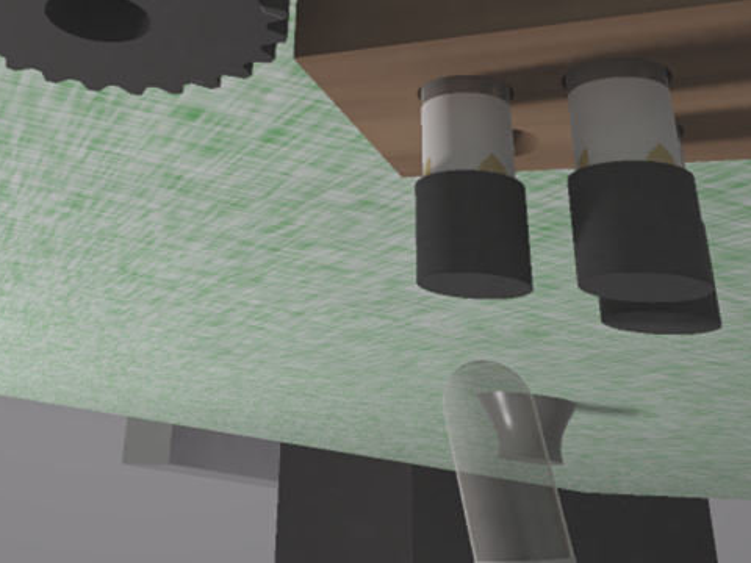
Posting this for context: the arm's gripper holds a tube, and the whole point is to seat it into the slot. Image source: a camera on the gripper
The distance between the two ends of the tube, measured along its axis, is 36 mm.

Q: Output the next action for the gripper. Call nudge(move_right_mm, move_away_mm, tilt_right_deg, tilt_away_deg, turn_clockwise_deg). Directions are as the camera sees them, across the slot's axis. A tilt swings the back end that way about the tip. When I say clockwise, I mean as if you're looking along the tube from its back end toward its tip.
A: nudge(3.1, 3.2, -11, -2, 0)
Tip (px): [478, 361]
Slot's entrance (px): [495, 143]
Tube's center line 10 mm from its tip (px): [503, 469]
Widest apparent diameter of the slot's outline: 88 px
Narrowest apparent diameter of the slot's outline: 30 px
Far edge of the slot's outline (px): [496, 158]
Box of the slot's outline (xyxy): [452, 127, 540, 157]
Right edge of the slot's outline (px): [540, 143]
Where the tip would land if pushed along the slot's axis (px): [467, 133]
